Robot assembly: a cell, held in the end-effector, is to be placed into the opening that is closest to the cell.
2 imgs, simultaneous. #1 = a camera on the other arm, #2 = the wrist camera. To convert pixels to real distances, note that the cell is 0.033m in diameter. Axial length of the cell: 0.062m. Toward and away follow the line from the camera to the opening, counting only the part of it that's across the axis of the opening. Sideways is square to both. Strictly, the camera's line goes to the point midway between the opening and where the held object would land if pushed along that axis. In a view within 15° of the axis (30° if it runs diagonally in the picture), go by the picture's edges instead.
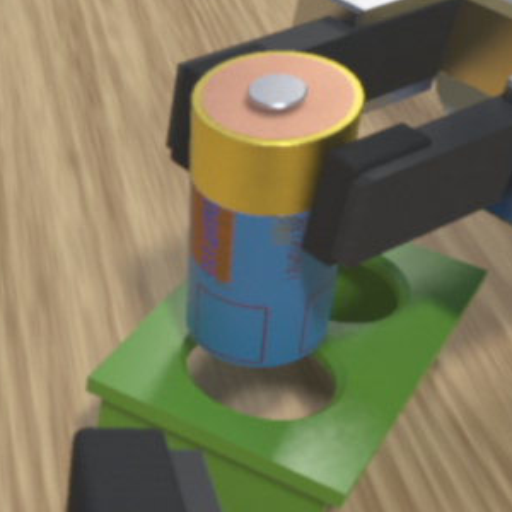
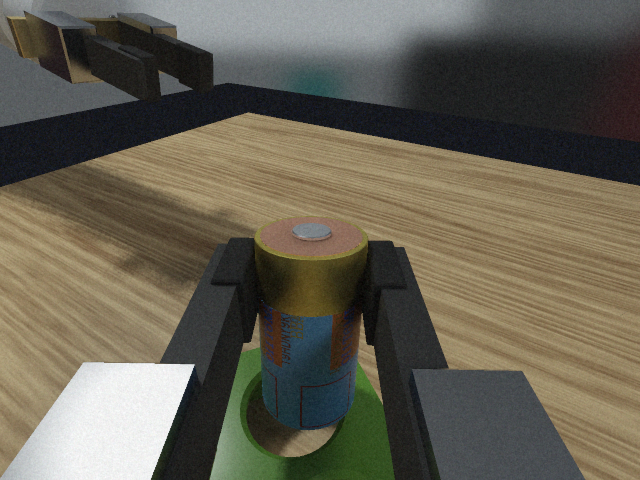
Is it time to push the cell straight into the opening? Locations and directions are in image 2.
Not yet. Swing the cell's tail end 11 degrees toward the camera, pivoting on its tip. Move the cell 5.8 mm left. Then slide it straight in.

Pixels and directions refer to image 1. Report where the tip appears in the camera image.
[255, 318]

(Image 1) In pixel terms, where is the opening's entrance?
[262, 364]

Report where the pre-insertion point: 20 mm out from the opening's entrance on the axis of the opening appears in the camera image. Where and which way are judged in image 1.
[281, 296]

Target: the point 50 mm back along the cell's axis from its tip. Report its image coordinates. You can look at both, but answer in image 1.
[272, 141]

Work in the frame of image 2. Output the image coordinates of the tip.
[308, 389]

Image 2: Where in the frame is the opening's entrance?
[293, 403]

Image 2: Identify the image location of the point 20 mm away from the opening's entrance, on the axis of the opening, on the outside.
[292, 370]

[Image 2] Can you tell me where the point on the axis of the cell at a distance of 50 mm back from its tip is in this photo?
[311, 267]

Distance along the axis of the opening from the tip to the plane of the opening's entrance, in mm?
9.7 mm

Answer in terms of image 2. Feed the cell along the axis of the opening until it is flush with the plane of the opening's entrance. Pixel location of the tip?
[308, 404]

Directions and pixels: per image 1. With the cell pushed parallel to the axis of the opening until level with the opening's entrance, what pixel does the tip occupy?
[247, 350]

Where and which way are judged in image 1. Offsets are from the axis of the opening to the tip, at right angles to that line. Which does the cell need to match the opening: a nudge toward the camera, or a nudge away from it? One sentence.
It needs a nudge toward the camera.

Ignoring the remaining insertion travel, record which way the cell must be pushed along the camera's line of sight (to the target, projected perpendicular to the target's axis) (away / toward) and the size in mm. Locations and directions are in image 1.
Toward, 3.9 mm
